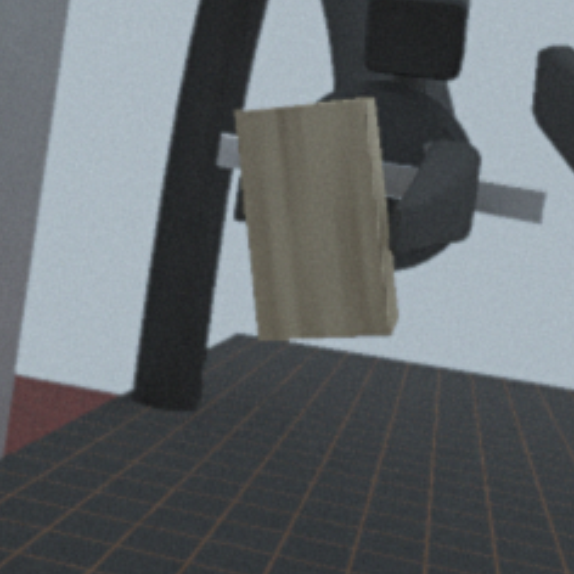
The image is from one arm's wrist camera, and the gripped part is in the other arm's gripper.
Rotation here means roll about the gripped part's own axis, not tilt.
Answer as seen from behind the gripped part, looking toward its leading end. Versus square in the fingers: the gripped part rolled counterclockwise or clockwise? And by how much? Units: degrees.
clockwise, 15 degrees

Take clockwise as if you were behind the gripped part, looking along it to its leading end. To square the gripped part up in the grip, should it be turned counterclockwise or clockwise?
counterclockwise

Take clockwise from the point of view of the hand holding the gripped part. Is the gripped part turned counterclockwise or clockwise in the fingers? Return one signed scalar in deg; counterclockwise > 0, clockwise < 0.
-15

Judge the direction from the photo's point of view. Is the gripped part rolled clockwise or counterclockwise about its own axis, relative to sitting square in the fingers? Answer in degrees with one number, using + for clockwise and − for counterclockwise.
-15
